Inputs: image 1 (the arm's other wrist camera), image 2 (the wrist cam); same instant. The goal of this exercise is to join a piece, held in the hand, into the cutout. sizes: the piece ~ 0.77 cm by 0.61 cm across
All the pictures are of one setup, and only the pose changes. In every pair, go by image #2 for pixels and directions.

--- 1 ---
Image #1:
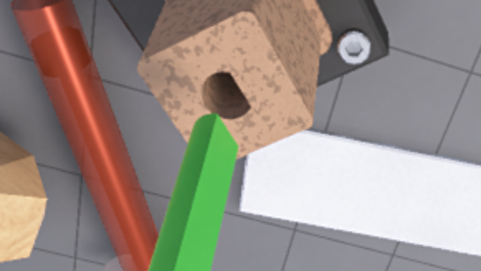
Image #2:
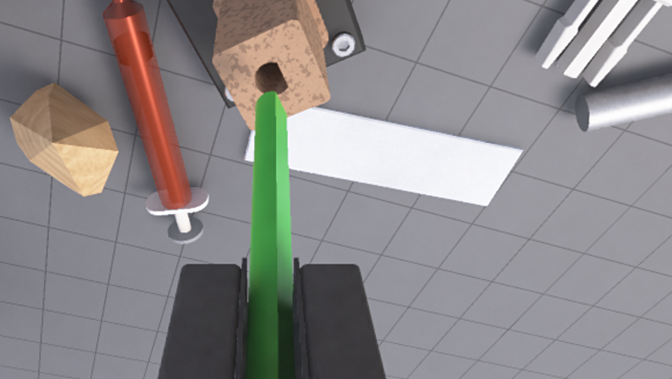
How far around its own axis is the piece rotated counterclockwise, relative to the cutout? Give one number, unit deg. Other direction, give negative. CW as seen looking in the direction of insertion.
0
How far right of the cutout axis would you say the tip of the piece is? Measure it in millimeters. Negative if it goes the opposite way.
-0.1
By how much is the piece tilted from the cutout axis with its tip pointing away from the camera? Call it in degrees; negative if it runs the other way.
0
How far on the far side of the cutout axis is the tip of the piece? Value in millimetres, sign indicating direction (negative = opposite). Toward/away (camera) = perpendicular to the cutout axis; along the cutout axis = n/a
0.1
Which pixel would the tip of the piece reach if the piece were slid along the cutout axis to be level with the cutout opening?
(272, 79)
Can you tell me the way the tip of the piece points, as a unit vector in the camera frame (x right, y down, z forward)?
[0.01, -0.71, 0.70]

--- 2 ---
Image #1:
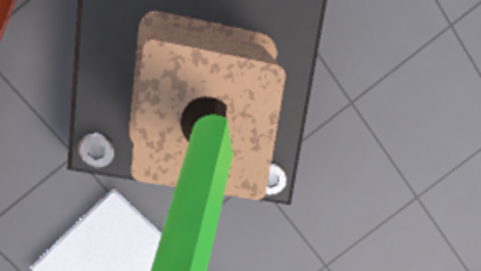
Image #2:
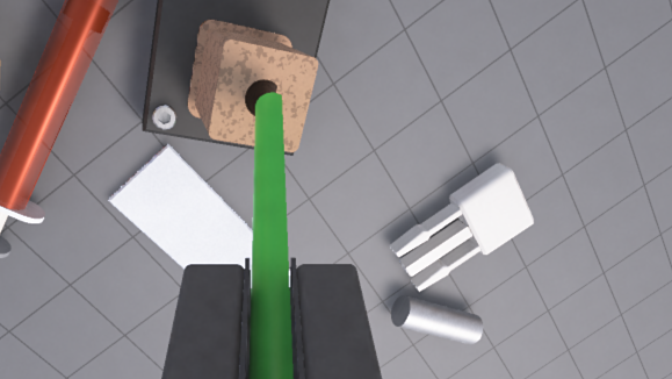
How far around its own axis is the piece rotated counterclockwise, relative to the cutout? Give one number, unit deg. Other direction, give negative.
15
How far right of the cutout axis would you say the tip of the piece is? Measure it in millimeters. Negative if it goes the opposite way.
1.2
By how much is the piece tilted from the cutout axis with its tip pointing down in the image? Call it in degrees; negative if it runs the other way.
-19
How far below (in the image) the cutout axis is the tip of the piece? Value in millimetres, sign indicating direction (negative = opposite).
1.1
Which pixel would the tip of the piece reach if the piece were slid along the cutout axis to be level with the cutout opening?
(268, 103)
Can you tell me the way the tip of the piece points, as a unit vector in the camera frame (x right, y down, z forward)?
[0.00, -0.71, 0.70]

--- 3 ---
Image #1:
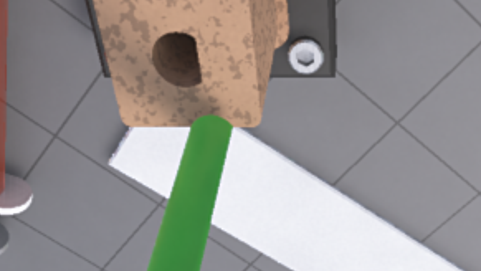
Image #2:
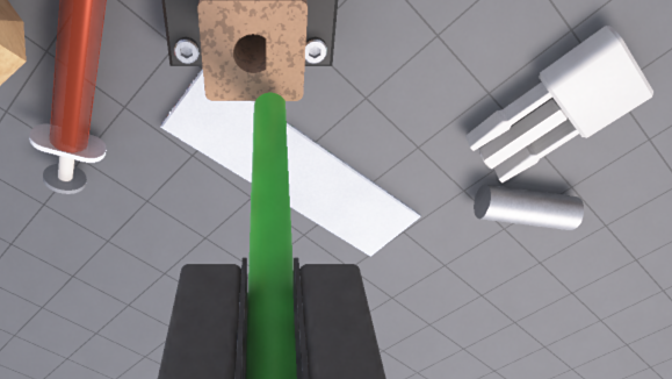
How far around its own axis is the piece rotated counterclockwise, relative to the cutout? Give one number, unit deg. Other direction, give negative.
-26
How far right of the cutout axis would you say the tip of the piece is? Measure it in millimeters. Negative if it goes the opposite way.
3.9
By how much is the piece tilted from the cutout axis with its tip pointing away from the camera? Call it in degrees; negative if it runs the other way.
0
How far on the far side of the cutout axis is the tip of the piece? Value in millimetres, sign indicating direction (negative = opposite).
11.5
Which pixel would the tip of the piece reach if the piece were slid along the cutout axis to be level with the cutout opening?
(270, 102)
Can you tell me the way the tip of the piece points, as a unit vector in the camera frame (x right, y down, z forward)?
[0.00, -0.71, 0.70]

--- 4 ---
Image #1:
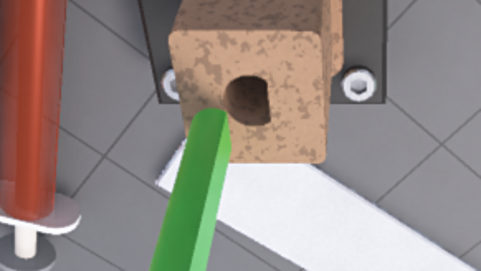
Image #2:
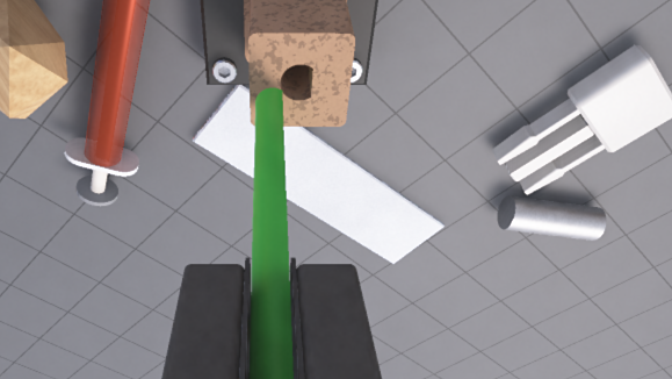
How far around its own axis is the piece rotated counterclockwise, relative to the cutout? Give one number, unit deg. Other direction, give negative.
0
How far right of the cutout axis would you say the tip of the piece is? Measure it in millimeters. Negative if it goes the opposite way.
-6.3
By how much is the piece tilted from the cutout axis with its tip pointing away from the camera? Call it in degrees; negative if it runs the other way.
0
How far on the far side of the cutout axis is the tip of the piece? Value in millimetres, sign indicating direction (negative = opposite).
3.9
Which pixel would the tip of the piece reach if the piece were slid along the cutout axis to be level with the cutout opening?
(272, 100)
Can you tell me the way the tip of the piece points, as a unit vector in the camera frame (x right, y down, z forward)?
[0.00, -0.73, 0.69]

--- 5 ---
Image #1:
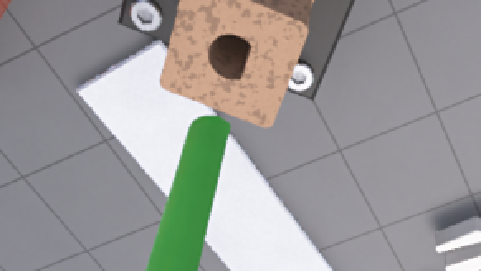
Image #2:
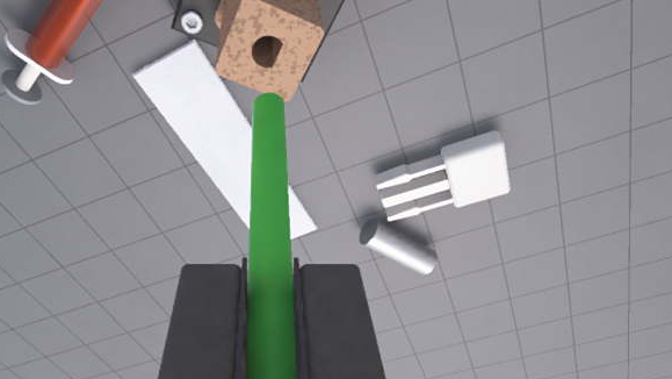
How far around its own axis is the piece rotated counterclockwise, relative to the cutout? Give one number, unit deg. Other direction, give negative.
0
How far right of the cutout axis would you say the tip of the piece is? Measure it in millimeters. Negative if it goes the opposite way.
0.2
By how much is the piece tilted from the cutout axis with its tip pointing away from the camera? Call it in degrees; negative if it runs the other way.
0
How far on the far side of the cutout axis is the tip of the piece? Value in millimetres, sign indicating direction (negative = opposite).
0.1
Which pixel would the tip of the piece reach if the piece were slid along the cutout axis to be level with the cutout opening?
(268, 52)
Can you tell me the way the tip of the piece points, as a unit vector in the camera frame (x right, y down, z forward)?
[0.00, -0.71, 0.70]

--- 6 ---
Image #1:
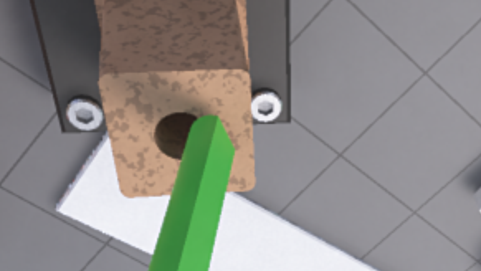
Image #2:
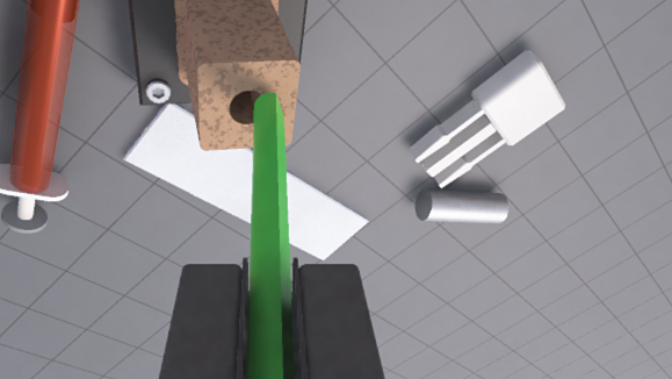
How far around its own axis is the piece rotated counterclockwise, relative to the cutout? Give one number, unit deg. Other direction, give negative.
21
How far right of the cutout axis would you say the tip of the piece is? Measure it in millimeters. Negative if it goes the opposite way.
5.0
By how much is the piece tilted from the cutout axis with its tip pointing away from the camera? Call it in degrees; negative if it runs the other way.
6
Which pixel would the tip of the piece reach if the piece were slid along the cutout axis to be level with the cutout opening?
(270, 105)
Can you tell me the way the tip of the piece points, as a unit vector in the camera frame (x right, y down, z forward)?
[0.00, -0.71, 0.70]
